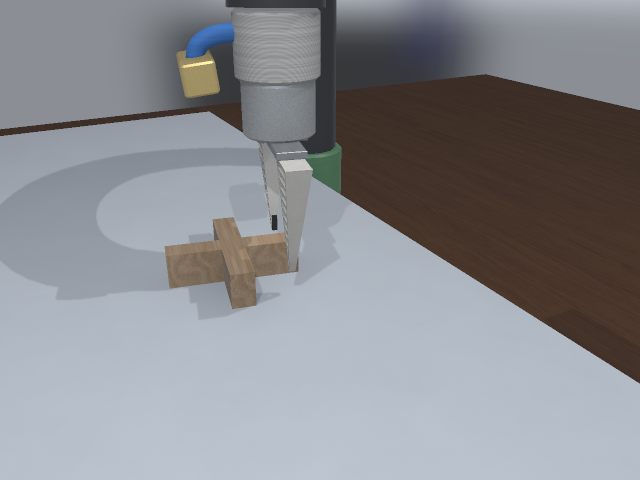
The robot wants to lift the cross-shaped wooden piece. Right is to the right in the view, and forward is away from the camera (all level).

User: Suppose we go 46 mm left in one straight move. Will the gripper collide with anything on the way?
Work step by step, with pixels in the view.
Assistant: Path of the gripper's tip: (282, 248) to (229, 247)
Height above the table: 23 mm to 23 mm
After 31 mm, a finger hits the cross-shaped wooden piece at (250, 263).
Answer: Yes
